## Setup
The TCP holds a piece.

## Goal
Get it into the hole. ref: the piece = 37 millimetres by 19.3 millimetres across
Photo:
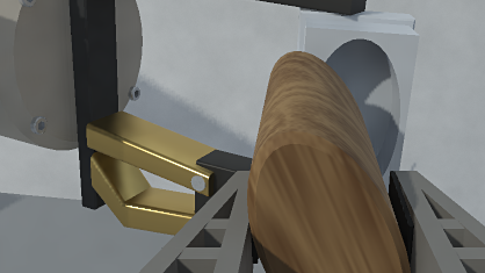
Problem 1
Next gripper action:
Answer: Twist the piece 26.5° clockwise, as seen from its tail end. Shift the piece 7.1 mm right and 2.0 mm to the far side. Then slide it straight in.
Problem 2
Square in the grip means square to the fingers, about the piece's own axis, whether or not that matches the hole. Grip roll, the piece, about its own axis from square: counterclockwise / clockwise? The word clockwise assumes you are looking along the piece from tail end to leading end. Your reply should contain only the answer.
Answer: counterclockwise
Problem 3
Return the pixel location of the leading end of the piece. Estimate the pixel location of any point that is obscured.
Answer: (320, 131)
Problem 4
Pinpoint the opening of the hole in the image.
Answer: (352, 126)
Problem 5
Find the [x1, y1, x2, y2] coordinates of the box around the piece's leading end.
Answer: [273, 55, 365, 198]
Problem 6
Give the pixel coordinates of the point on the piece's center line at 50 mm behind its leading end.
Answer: (331, 240)
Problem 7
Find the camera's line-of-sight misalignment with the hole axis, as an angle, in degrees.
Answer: 18.2°
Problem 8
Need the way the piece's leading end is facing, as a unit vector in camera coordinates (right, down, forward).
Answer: [0.00, -0.42, 0.91]
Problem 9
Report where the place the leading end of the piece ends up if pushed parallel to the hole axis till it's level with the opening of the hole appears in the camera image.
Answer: (319, 123)
